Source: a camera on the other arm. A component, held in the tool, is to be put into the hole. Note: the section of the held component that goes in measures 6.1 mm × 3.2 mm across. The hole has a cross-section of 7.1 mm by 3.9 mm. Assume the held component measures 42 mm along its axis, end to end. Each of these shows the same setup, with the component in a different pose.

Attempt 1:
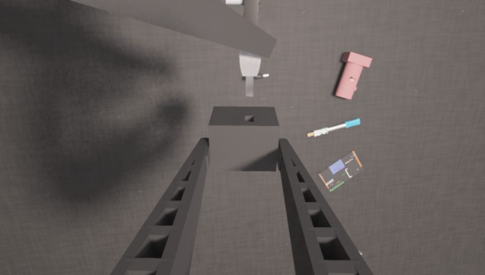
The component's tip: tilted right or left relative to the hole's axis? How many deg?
0°
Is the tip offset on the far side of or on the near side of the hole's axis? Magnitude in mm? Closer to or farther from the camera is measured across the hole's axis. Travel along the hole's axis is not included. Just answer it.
far side, 0.2 mm
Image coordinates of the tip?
(249,94)
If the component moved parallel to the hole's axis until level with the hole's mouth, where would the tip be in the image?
(248,118)
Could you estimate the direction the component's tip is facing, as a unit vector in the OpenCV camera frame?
[-0.01, 0.88, 0.47]

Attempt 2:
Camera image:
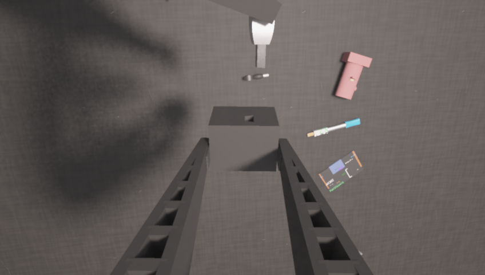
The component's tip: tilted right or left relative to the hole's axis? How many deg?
0°
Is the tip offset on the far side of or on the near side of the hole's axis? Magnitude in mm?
near side, 0.6 mm
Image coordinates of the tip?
(259,67)
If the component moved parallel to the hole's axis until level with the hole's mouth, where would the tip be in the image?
(257,119)
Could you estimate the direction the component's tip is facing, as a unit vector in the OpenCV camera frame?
[-0.01, 0.94, 0.35]

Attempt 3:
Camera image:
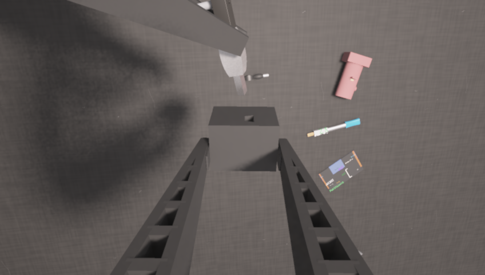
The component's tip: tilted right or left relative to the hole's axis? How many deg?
right, 13°
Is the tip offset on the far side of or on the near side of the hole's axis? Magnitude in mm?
far side, 0.1 mm
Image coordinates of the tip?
(242,93)
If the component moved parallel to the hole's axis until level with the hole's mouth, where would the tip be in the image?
(242,118)
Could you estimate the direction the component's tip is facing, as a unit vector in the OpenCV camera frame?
[0.22, 0.86, 0.47]

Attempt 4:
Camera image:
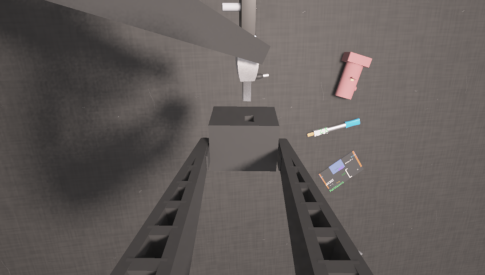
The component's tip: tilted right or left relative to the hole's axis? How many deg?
0°
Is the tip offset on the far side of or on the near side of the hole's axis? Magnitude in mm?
near side, 0.2 mm
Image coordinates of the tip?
(246,99)
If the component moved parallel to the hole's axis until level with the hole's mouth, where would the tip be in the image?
(245,118)
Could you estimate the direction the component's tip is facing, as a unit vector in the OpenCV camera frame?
[-0.01, 0.88, 0.47]
